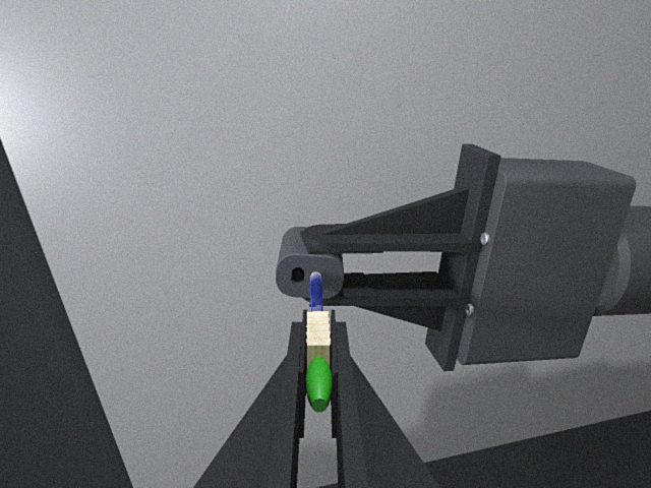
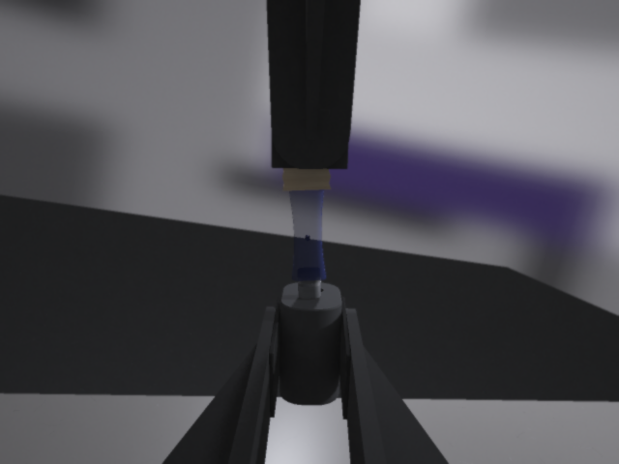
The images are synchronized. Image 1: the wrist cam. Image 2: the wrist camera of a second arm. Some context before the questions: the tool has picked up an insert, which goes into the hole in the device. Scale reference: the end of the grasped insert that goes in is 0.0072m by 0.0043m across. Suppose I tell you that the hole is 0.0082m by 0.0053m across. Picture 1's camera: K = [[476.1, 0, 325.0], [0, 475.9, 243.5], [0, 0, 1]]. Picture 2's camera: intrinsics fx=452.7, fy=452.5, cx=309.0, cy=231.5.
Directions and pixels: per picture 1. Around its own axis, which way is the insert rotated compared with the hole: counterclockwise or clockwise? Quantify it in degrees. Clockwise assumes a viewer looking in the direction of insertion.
Counterclockwise, 4 degrees
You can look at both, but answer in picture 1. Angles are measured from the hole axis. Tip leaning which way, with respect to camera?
Toward the camera.
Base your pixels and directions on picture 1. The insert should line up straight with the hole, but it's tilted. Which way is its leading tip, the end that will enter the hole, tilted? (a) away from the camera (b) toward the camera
b
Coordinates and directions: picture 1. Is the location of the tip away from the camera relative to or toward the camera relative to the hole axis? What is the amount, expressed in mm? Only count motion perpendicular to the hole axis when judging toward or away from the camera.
Away, 1 mm
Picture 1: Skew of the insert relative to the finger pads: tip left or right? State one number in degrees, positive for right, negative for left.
-1
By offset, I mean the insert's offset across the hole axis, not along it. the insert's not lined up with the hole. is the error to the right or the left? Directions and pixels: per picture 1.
to the right
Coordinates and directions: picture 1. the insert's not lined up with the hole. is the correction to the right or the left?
to the left
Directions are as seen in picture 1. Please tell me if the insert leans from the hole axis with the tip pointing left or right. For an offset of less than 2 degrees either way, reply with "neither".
neither
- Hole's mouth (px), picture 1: (297, 276)
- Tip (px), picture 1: (316, 279)
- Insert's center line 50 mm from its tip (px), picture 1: (318, 359)
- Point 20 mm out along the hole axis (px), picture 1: (295, 300)
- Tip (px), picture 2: (309, 296)
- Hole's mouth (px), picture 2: (311, 289)
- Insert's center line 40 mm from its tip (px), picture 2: (305, 171)
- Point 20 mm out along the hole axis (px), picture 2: (312, 231)
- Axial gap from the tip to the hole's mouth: 0 mm
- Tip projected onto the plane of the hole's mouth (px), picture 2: (309, 297)
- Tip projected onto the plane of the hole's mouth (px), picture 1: (316, 278)
